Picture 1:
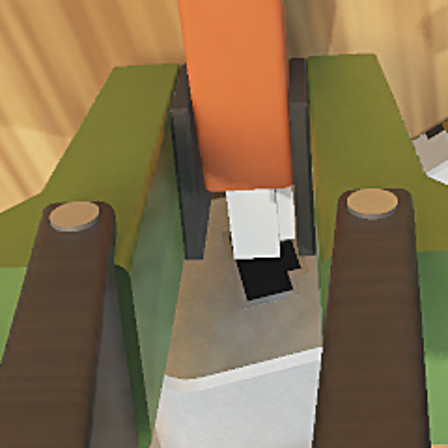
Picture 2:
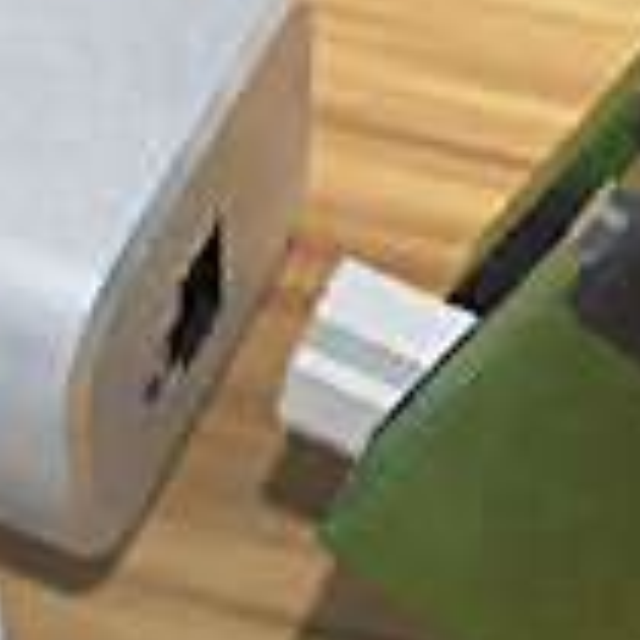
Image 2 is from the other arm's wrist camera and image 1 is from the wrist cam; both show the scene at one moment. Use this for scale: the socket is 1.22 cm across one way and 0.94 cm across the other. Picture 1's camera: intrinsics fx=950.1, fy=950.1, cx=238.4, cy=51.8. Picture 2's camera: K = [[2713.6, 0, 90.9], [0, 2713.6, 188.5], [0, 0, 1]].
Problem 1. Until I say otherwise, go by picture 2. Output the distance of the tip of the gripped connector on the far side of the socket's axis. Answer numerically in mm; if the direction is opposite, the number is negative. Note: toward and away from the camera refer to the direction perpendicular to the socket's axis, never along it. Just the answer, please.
+0.1

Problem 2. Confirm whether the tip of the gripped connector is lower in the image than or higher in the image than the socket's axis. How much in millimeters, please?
0.1 mm lower

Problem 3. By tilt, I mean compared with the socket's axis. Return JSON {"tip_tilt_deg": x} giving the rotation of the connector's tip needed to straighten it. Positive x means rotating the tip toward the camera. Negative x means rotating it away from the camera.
{"tip_tilt_deg": -6}

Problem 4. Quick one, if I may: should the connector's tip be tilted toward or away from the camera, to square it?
Away

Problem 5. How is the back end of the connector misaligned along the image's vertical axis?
Tilted down

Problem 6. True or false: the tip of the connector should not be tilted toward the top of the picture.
True

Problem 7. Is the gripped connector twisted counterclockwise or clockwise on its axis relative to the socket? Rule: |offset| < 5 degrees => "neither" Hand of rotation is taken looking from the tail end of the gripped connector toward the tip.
Clockwise
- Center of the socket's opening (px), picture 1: [260, 262]
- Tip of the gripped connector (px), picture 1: [257, 229]
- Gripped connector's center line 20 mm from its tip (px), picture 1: [247, 127]
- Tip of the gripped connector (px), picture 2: [308, 339]
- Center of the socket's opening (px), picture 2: [200, 297]
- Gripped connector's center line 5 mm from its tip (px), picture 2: [372, 369]
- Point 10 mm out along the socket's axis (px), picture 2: [327, 345]
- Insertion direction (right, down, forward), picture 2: [-0.89, -0.33, 0.30]
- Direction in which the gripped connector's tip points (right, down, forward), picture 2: [-0.89, -0.41, 0.19]
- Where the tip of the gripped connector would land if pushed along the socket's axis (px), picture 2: [200, 298]
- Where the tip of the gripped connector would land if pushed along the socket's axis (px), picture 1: [260, 261]

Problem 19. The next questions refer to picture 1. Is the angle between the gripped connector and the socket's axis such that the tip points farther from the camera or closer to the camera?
Closer

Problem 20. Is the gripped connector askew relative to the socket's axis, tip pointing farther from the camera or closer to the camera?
Closer

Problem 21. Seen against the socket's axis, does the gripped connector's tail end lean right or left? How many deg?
1 degree left

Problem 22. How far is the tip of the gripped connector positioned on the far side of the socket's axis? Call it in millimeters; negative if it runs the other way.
+0.1

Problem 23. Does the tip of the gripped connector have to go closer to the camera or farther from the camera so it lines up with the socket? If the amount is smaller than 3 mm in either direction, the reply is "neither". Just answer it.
neither
